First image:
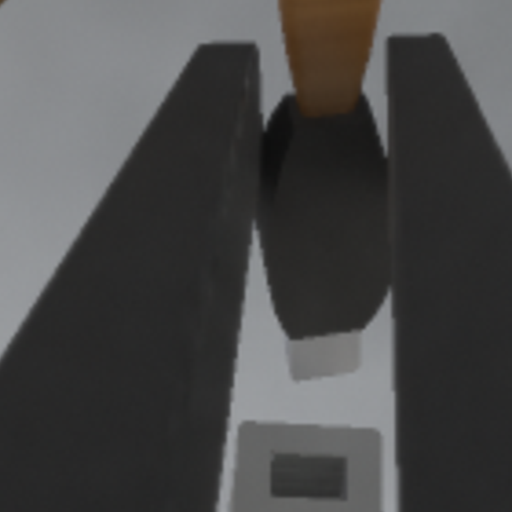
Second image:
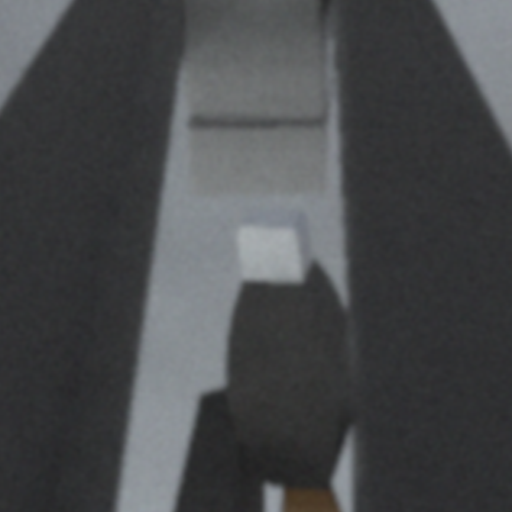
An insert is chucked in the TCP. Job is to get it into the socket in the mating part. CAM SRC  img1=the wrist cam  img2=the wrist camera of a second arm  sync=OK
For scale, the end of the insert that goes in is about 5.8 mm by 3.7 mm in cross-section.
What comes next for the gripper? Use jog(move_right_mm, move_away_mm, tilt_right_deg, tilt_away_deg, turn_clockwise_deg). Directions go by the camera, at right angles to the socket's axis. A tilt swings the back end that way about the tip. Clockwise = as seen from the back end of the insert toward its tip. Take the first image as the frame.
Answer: jog(0.3, -4.6, 5, 0, 11)
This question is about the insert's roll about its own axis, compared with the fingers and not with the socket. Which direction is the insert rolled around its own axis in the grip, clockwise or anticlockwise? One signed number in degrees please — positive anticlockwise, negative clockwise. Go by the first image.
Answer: 11
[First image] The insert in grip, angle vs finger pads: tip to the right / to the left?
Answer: Left
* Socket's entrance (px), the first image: (308,475)
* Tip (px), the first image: (321,362)
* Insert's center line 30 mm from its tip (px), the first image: (328,71)
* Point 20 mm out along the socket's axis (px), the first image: (334,293)
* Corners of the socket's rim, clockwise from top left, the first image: (272,451), (346,455), (346,499), (270,495)
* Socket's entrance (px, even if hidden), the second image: (265,165)
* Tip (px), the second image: (271,218)
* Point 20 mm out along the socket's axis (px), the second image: (273,368)
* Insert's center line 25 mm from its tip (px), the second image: (303,458)
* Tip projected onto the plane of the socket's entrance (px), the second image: (268,140)
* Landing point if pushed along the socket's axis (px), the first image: (311,429)
